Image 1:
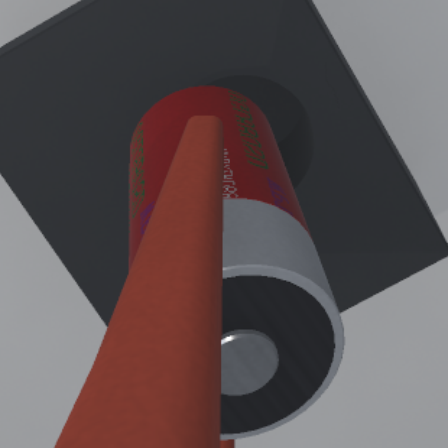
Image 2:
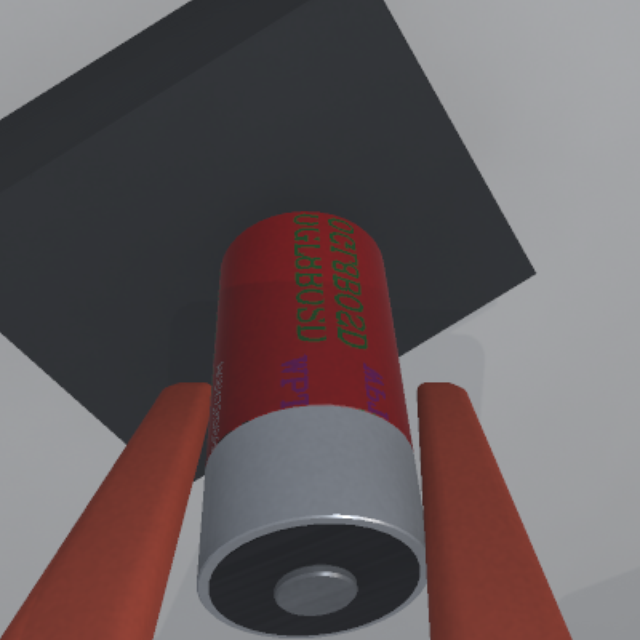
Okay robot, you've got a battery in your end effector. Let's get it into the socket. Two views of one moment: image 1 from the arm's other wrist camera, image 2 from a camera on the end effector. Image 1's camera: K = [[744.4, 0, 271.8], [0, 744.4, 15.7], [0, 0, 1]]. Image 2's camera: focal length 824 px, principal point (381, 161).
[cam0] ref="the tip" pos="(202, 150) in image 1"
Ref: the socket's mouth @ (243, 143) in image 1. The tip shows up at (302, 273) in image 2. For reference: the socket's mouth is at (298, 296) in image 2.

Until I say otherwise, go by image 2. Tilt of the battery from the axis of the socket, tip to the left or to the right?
right
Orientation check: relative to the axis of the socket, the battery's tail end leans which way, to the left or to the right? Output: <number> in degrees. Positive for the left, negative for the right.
9
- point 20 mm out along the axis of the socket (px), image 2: (320, 376)
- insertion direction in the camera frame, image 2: [-0.25, -0.45, 0.86]
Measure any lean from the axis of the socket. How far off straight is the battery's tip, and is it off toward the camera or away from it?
7°, toward the camera
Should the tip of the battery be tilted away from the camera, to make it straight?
Yes
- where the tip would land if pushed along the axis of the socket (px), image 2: (299, 259)
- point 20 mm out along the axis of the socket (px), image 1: (241, 189)
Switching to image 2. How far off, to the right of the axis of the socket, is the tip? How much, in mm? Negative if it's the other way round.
1.7
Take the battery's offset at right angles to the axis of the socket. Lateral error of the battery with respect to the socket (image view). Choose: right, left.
Right
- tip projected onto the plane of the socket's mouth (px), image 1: (204, 142)
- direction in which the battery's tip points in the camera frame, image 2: [-0.11, -0.58, 0.81]
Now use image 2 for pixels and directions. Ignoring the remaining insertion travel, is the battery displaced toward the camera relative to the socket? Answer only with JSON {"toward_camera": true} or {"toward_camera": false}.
{"toward_camera": true}
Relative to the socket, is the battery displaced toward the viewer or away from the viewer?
Toward the viewer
